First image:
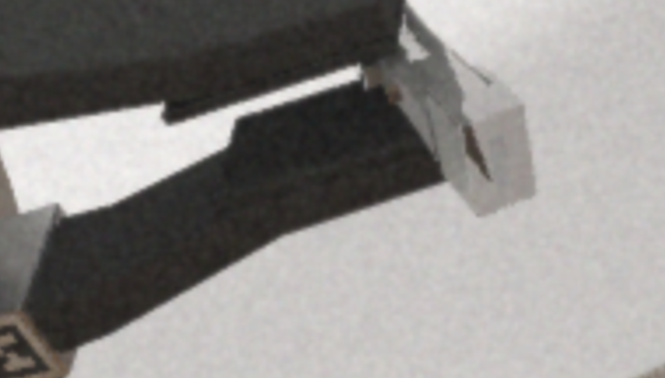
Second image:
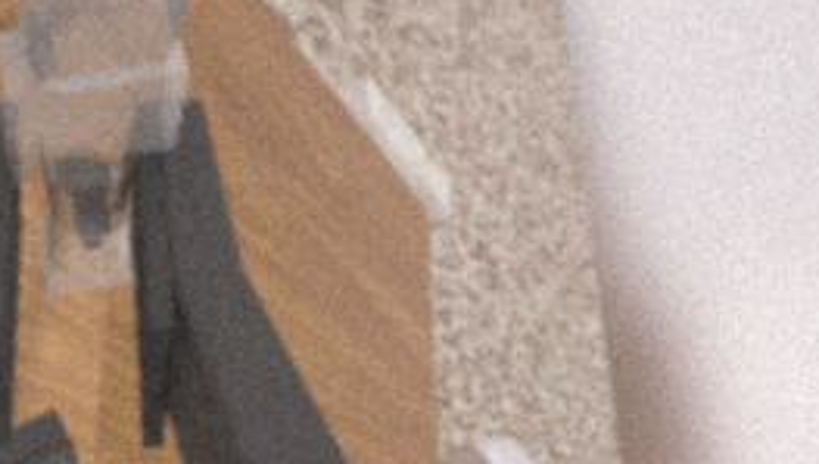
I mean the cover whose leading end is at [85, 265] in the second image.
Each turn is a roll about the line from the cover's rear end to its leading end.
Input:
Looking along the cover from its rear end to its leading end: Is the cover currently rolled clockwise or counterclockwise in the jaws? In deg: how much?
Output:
Counterclockwise, 10 degrees
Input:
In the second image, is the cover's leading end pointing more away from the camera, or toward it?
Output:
Away
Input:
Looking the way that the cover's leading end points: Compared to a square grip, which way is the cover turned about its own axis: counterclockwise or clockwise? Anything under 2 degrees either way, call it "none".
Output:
Counterclockwise
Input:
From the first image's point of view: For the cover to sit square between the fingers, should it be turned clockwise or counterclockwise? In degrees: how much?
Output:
Counterclockwise, 10 degrees
